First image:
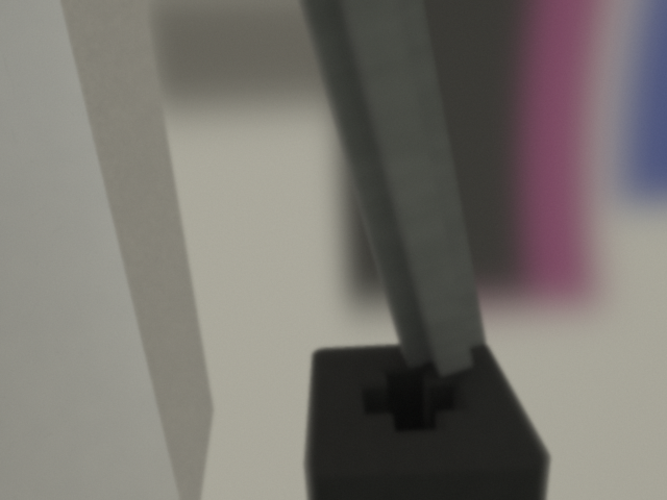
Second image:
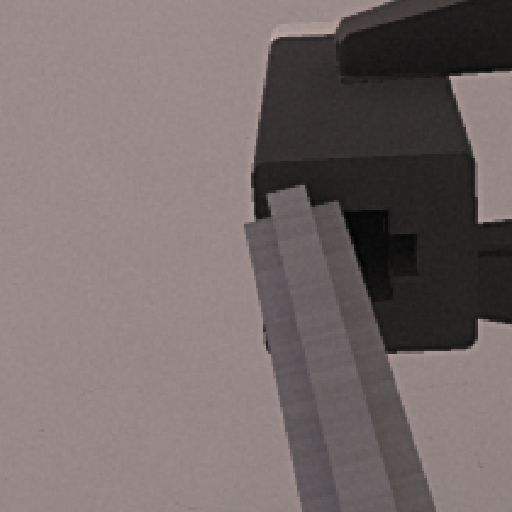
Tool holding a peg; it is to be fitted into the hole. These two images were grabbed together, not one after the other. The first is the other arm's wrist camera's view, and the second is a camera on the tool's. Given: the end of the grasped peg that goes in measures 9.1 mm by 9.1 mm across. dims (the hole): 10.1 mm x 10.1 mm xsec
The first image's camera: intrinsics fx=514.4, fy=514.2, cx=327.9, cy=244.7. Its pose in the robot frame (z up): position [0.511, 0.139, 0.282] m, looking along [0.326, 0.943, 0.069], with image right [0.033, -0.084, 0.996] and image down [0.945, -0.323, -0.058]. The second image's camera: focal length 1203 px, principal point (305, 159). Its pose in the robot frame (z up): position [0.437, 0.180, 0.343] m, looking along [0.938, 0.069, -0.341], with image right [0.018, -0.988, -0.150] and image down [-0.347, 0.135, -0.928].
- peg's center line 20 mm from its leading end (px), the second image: (331, 371)
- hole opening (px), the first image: (410, 396)
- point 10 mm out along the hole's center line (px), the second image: (371, 309)
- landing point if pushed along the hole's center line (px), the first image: (442, 358)

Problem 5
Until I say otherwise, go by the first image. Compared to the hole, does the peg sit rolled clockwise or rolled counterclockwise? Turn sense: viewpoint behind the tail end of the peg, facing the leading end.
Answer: counterclockwise

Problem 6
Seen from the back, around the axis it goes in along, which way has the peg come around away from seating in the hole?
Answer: Counterclockwise
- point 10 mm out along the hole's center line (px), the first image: (410, 309)
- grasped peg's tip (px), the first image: (443, 348)
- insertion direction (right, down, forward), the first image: [0.06, 0.94, 0.33]
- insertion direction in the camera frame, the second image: [0.01, -0.37, 0.93]
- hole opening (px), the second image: (367, 259)
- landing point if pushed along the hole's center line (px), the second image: (293, 218)
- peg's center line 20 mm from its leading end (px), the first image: (406, 196)

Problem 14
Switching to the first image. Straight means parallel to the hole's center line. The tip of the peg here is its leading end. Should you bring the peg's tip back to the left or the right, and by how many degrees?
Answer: The left, 11°

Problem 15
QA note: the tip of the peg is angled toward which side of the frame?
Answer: Right
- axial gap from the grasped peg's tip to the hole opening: 1.3 mm

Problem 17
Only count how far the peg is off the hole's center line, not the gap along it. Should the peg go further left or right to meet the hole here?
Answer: left

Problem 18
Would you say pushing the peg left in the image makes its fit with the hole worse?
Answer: No
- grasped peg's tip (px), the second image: (293, 224)

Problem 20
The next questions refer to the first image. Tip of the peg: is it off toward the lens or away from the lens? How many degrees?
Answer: Away from the lens, 12°

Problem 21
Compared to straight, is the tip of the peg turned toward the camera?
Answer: No

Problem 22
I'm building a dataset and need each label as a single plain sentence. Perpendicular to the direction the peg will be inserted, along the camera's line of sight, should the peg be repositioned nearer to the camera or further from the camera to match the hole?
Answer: It should be repositioned nearer to the camera.

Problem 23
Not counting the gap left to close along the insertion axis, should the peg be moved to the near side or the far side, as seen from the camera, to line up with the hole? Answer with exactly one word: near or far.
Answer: near

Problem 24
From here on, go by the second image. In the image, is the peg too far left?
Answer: Yes

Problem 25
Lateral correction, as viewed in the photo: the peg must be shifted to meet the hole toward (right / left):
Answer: Right
